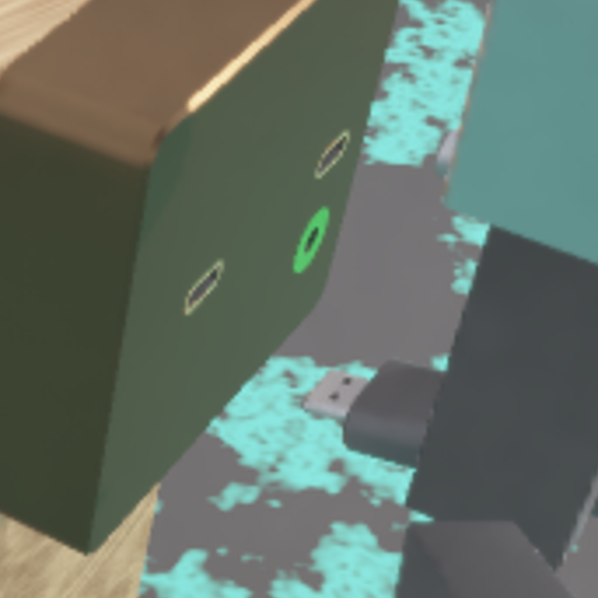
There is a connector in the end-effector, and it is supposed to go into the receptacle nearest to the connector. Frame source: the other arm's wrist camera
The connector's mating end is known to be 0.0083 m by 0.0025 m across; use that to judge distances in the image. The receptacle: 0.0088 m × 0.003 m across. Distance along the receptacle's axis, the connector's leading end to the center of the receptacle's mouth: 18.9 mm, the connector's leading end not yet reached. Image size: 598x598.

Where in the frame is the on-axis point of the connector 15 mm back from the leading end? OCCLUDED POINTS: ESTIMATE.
(427, 419)

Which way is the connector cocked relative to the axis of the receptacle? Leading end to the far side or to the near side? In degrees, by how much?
far side, 7.4°

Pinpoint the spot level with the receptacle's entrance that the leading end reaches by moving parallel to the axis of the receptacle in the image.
(189, 336)

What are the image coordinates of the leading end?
(316, 390)

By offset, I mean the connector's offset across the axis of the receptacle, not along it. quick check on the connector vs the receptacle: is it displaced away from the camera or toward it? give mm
away from the camera, 3.2 mm

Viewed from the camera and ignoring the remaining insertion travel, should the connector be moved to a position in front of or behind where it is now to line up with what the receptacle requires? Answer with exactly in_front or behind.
in_front

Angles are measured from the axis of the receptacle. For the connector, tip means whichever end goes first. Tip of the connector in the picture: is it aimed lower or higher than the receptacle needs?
lower

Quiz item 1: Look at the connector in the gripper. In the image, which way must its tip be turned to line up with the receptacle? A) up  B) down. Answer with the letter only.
A

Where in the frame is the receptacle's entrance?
(203, 287)
